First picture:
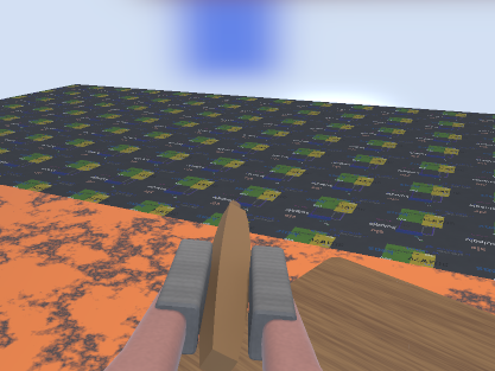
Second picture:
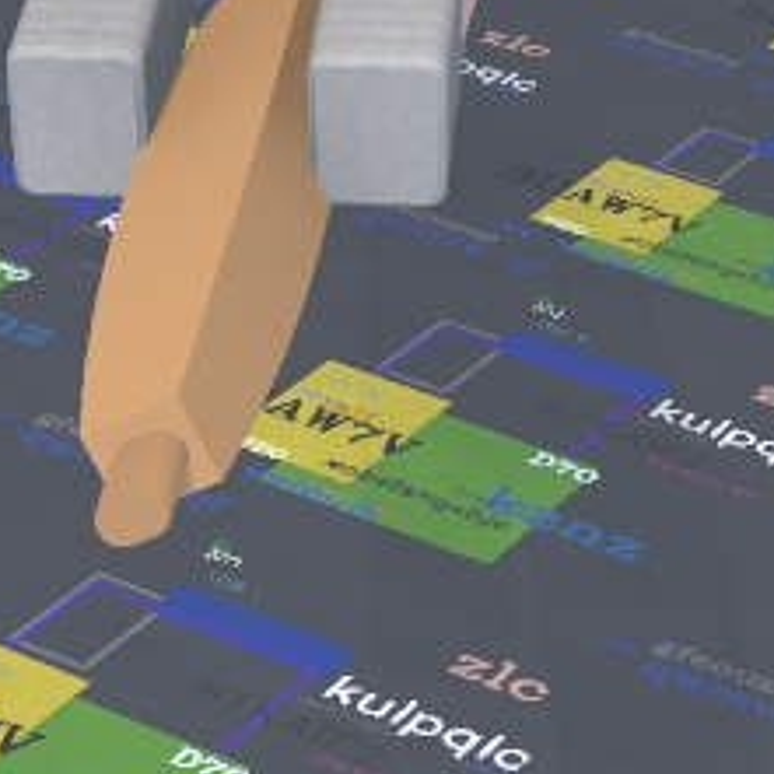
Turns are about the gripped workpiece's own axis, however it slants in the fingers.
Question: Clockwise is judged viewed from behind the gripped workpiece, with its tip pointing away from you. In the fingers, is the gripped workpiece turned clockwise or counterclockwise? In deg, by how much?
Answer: clockwise, 25 degrees
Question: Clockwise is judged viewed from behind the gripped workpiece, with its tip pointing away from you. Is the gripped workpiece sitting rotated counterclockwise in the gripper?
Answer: no
